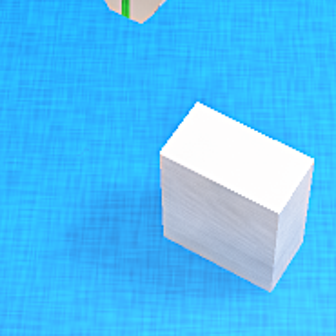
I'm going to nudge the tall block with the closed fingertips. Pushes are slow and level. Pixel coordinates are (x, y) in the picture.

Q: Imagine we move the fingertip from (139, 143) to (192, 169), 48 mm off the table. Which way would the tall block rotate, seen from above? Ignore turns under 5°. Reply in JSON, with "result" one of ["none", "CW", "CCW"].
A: {"result": "none"}
